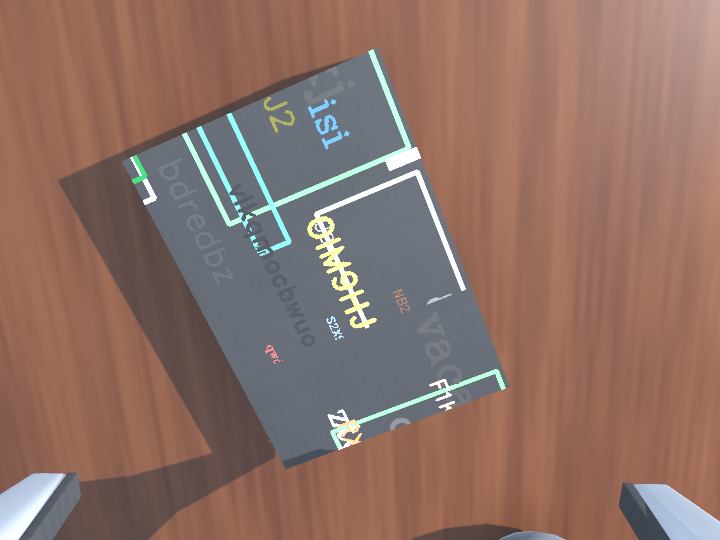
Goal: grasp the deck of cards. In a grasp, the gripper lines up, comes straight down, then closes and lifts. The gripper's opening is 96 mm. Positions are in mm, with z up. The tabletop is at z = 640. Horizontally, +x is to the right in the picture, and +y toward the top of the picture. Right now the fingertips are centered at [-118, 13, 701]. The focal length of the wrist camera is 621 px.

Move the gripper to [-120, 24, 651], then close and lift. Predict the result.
It's held firmly, and lifts cleanly.

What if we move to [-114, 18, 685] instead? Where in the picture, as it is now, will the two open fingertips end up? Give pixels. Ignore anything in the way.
[131, 413] and [611, 422]

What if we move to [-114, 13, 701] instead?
[103, 483] and [642, 493]

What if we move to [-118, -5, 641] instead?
[181, 401] and [525, 407]

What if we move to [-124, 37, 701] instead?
[27, 359] and [604, 370]

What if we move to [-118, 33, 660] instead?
[145, 297] and [559, 305]
